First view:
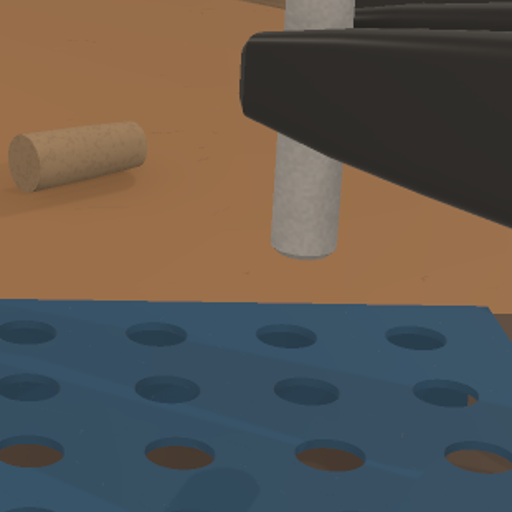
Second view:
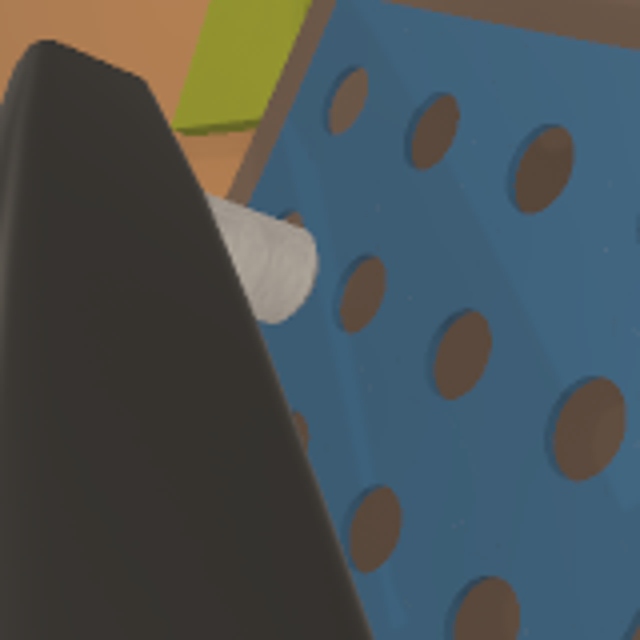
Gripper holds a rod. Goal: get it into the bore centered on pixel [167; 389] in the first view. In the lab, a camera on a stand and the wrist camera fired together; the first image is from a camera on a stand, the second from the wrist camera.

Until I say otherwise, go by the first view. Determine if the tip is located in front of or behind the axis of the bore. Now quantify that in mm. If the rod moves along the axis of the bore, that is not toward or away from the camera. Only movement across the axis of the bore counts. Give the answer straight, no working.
5.7 mm behind
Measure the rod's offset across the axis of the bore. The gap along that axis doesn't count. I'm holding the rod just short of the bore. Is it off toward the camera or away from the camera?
It's off away from the camera.
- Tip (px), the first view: (303, 251)
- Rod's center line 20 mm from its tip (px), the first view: (310, 142)
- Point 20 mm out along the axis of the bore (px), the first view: (172, 284)
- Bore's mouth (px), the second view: (358, 293)
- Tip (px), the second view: (293, 278)
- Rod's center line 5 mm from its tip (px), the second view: (257, 266)
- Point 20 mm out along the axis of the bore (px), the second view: (241, 254)
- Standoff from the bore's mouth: 25.7 mm
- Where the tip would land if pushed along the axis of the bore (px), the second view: (457, 330)
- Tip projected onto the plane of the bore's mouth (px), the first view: (293, 385)
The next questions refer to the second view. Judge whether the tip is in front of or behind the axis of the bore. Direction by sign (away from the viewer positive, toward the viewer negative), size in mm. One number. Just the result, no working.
-23.1
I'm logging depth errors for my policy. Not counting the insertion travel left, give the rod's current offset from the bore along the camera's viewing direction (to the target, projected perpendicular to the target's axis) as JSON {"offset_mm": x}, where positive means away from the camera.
{"offset_mm": -23.1}
